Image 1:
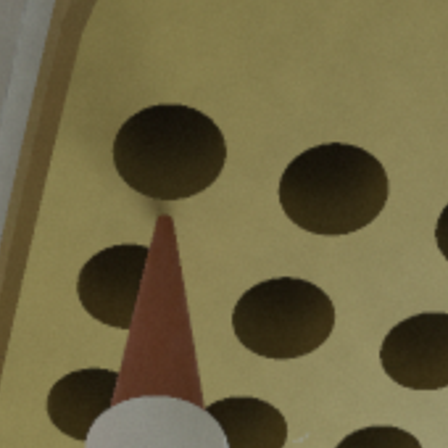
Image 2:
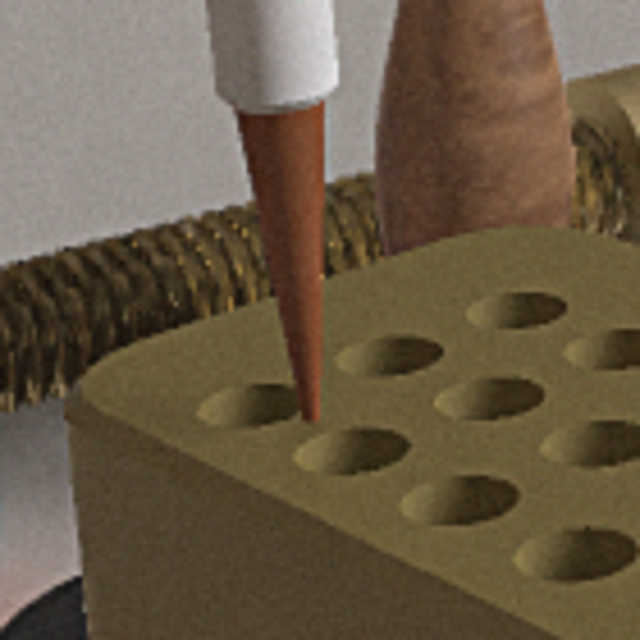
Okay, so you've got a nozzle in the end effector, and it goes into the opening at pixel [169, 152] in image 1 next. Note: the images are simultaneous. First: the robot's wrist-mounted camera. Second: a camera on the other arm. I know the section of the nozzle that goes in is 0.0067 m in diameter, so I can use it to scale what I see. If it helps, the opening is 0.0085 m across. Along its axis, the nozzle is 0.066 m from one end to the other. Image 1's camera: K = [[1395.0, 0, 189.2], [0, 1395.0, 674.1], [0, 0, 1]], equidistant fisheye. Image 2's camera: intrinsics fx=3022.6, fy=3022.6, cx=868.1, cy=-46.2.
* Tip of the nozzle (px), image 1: (164, 221)
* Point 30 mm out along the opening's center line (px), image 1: (172, 409)
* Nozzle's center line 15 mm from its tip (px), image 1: (160, 338)
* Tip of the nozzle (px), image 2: (311, 419)
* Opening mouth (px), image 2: (253, 405)
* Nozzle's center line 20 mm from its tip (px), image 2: (286, 170)
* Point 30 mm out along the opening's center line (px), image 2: (220, 30)
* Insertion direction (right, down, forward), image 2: [0.03, 0.97, 0.26]
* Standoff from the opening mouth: 0 mm
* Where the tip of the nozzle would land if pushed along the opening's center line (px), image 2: (311, 421)
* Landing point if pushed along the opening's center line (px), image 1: (164, 220)
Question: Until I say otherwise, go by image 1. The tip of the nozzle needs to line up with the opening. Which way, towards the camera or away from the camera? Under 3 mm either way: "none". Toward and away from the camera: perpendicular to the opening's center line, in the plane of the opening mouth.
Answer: Towards
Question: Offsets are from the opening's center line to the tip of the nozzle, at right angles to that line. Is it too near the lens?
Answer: No
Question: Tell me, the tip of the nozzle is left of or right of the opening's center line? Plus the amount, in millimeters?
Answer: 0 mm
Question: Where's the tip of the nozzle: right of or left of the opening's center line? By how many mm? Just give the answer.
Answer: 0 mm
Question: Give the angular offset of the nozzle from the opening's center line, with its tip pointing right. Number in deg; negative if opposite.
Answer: 1
